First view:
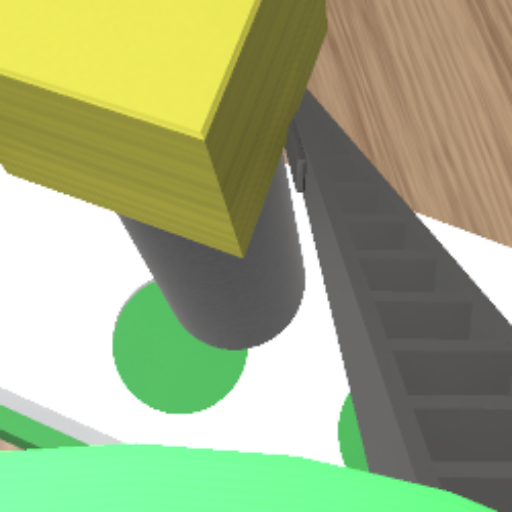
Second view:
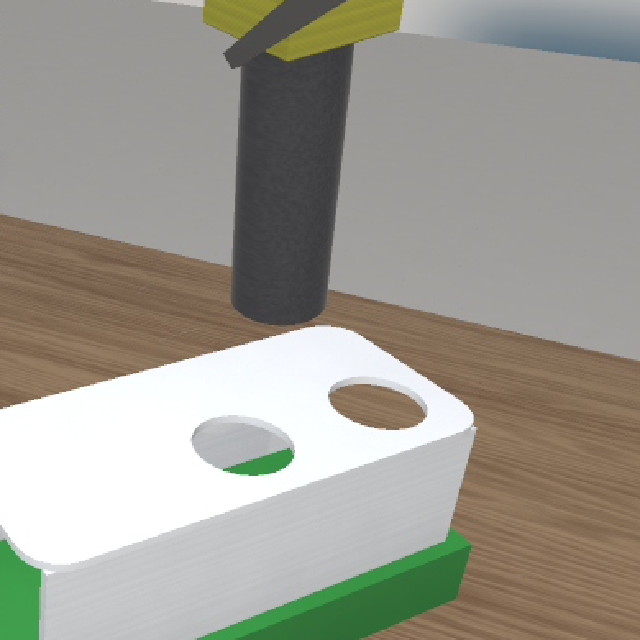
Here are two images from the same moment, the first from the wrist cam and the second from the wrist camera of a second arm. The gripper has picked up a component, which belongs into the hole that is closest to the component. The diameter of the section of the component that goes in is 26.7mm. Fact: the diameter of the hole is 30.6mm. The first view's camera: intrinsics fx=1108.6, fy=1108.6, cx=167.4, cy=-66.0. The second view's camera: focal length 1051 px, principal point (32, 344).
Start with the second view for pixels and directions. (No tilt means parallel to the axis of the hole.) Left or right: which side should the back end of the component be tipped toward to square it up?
Right
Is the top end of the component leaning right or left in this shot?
Left.
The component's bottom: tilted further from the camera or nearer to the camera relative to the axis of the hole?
further
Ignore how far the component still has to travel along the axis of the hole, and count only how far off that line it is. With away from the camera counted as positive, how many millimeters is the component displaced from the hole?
10.4 mm
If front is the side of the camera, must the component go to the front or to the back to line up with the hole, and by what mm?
To the front, 10.4 mm.
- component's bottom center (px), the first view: (235, 277)
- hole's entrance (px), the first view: (180, 341)
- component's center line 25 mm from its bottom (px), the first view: (219, 234)
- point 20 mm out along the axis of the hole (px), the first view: (178, 317)
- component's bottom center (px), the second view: (278, 298)
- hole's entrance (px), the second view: (242, 444)
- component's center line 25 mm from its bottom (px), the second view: (283, 221)
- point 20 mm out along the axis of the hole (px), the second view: (251, 387)
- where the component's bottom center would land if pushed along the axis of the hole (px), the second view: (258, 427)
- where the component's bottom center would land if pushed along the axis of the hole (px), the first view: (229, 335)
